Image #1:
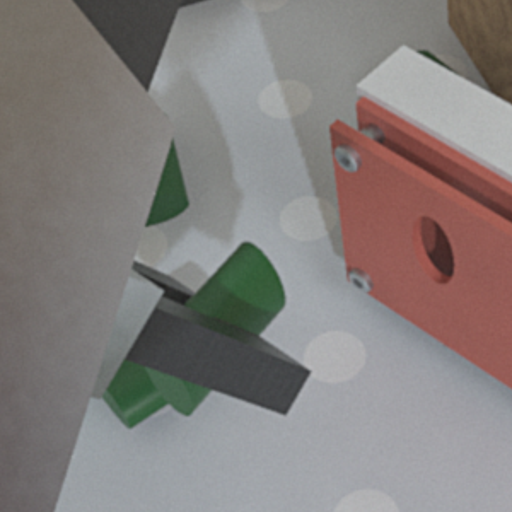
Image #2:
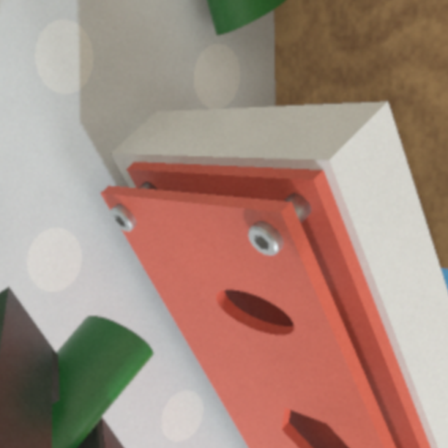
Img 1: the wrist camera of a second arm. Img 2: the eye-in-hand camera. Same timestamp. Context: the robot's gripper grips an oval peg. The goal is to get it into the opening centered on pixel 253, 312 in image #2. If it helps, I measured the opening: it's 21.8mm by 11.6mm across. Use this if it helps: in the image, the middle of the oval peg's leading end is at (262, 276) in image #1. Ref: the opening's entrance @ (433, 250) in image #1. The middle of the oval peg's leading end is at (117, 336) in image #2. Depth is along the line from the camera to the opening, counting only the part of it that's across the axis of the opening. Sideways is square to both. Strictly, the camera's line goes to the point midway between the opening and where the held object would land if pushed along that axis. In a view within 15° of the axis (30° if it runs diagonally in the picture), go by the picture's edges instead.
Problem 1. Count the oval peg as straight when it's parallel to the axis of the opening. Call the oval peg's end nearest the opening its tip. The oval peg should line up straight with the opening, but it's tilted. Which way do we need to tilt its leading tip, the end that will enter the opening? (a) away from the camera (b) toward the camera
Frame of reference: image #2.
a
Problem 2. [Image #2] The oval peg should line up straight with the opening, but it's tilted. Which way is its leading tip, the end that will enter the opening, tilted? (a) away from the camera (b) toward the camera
b
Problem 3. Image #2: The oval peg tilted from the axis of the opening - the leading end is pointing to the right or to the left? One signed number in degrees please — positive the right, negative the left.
-5
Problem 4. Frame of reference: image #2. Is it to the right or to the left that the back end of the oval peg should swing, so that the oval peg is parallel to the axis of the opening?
left
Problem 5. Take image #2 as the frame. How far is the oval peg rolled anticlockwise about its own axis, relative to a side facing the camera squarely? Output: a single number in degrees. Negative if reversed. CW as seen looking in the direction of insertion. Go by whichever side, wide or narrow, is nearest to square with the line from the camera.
-26
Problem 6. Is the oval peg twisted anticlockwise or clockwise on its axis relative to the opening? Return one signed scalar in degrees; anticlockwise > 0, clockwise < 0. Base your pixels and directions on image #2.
9
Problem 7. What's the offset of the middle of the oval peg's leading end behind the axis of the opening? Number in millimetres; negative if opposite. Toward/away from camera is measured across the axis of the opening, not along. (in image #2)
-15.9
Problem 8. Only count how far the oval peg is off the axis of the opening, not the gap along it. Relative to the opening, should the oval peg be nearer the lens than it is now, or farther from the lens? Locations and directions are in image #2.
Farther
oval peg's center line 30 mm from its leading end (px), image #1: (169, 380)
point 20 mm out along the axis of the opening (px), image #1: (371, 311)
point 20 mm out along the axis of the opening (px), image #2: (188, 378)
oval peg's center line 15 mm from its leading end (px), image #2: (64, 400)
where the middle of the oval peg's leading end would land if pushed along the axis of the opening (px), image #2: (225, 230)
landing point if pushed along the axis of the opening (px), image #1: (355, 191)
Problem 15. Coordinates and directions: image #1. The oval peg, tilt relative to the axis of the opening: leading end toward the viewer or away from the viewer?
away
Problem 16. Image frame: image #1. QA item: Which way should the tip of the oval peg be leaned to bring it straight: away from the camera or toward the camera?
The tip should be leaned 3° toward the camera.
